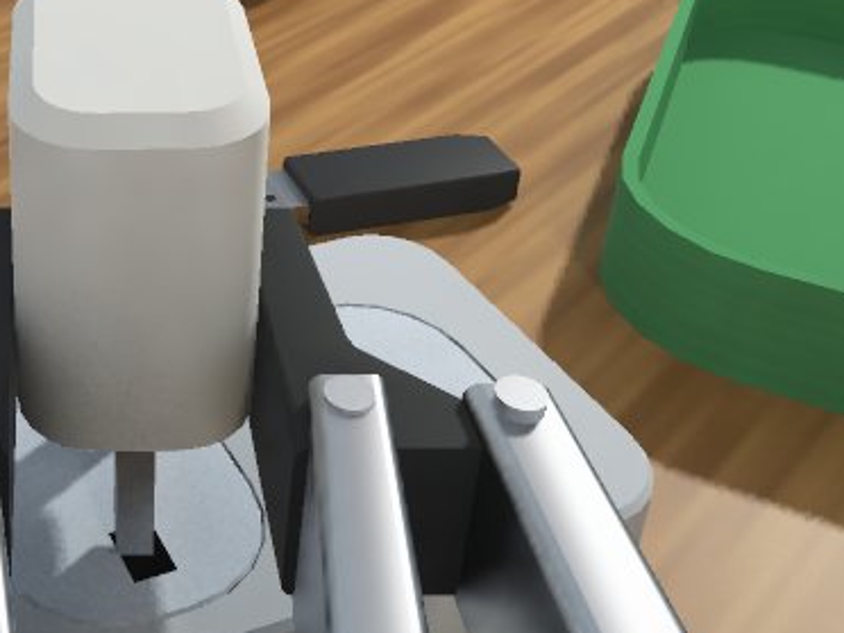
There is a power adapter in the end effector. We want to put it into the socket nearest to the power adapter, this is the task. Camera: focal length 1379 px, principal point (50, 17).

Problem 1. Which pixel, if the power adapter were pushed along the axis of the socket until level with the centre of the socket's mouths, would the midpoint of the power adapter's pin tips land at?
(127, 476)
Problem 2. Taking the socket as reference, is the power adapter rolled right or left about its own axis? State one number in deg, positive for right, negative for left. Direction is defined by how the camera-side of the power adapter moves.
-20
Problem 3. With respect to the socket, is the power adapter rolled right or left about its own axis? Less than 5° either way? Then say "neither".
left
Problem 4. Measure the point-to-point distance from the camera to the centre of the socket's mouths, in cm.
17.2 cm
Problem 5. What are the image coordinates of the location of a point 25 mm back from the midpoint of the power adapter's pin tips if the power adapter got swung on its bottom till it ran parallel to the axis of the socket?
(133, 289)
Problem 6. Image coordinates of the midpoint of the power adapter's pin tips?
(128, 462)
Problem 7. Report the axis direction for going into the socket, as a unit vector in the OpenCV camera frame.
[0.00, 0.90, 0.44]
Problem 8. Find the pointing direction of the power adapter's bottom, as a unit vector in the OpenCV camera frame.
[0.02, 0.90, 0.44]
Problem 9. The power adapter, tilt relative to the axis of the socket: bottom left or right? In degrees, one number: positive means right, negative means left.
1
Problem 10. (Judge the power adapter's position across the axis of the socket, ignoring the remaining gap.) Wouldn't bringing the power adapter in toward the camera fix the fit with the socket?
Yes
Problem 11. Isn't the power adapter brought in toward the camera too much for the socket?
No
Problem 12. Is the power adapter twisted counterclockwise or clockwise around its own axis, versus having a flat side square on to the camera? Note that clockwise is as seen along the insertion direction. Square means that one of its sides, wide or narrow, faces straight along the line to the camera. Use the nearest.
counterclockwise
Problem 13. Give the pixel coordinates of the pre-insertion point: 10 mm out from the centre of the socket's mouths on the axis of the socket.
(106, 417)
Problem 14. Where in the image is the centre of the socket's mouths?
(104, 482)
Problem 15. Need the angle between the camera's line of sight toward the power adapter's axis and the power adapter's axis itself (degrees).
46
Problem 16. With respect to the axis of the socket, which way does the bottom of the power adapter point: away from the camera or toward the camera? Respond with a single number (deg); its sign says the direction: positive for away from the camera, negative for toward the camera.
0
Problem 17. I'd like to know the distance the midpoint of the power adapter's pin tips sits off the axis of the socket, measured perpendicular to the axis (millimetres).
2.9
